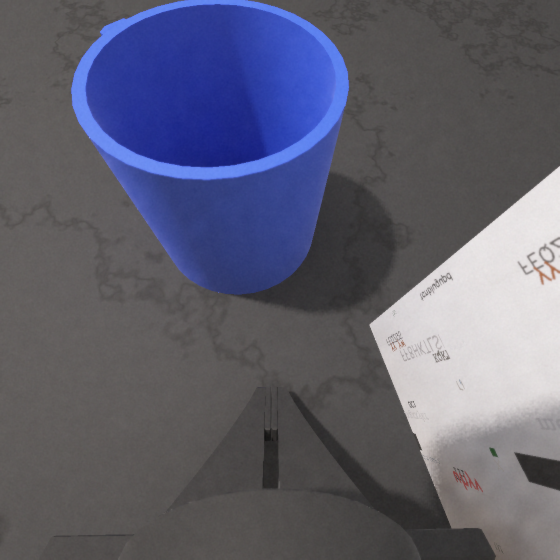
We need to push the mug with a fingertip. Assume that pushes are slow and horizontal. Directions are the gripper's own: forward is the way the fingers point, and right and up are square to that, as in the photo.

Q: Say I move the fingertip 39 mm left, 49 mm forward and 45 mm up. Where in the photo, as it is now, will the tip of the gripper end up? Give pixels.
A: (189, 241)

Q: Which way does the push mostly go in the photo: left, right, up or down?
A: up

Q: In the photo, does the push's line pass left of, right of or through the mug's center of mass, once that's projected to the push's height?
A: Left of it

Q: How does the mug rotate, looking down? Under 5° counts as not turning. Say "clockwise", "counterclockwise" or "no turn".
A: clockwise

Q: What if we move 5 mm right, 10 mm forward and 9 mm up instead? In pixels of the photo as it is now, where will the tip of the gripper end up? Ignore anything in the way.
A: (284, 356)

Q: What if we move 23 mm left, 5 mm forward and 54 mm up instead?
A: (201, 255)
